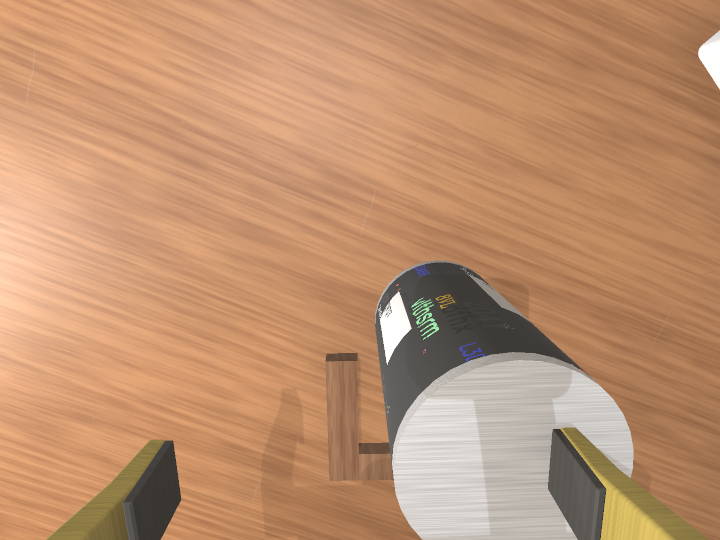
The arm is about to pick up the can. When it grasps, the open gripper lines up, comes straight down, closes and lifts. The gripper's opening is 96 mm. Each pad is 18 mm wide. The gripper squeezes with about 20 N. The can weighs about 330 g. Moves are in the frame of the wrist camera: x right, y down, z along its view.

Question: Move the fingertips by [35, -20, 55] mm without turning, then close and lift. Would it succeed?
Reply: Yes.

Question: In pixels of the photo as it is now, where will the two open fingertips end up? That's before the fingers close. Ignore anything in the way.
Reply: [327, 354] and [580, 347]

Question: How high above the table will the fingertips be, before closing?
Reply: 70 mm

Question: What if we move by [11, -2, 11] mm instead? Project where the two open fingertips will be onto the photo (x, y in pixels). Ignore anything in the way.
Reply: [231, 444] and [571, 434]

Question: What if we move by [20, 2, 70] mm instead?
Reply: [293, 398] and [526, 392]

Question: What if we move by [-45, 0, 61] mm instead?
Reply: [127, 401] and [371, 394]

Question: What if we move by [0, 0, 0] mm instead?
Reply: [177, 469] and [548, 458]
